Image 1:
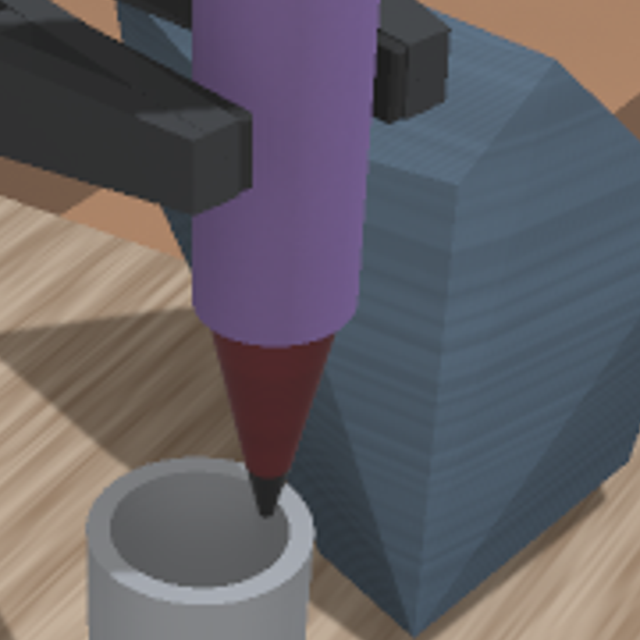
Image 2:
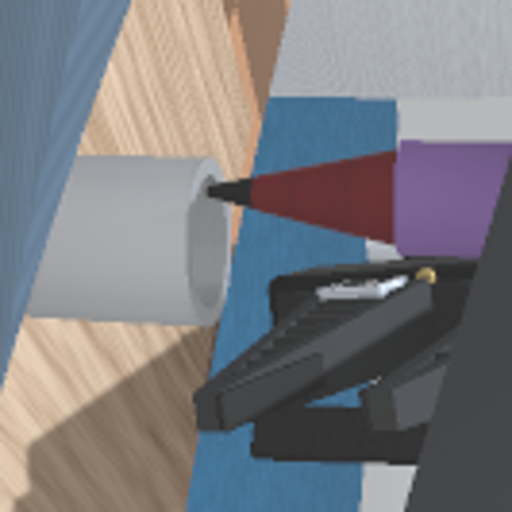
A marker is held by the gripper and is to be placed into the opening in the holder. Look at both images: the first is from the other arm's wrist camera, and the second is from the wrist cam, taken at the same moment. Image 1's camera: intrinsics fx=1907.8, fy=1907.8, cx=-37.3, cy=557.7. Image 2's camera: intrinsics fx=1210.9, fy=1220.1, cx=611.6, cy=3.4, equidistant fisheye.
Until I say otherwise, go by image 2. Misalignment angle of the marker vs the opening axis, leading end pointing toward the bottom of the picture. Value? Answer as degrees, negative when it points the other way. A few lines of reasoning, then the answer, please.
Leading end at (207, 191)
30 mm back along its center line: (437, 198)
If it were straight, that would be at (436, 194)
The difference has a component of 4.6 px toward the bottom of the picture
At about 7.94 px/mm, that's 4.6 / 7.94 = 0.6 mm
Its back end leans asin(0.6 / 30) = 1° that way, so its leading end points toward the top of the picture
Answer: -1
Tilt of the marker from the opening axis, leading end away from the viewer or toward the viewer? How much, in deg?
1° toward
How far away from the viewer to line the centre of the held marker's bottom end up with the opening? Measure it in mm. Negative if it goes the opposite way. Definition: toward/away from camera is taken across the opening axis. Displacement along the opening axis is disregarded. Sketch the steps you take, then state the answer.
Image 2: leading end at (207, 191), opening at (210, 242)
Image 1: leading end at (266, 513), opening at (199, 527)
Let g be the gap along the axis, d the offset away from image 2's camera, and s the offset downward in image 2
s ≈ -6.6 mm
In image 2 it looks -0.4 mm out along the axis: 0.96 g + 0.27 d + 0.01 s = -0.4
In image 1 it looks 1.6 mm out along the axis: 0.76 g - 0.65 d - 0.04 s = 1.6
Solving: g = 0.2 mm, d = -1.9 mm
Answer: 1.9
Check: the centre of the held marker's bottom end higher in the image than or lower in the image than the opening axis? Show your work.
Leading end at (207, 191), opening at (210, 242)
Gap along the axis ≈ 0.2 mm
Pushed straight in, it lands at (206, 191)
Its miss has a component of 50.9 px toward the top of the picture
Scale that way ≈ 7.74 px/mm
Offset = 50.9 / 7.74 = 6.6 mm
Answer: higher
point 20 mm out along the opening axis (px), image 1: (204, 359)
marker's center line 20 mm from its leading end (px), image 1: (272, 346)
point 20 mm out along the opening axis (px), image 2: (359, 245)
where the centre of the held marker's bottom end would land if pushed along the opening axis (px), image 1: (266, 514)
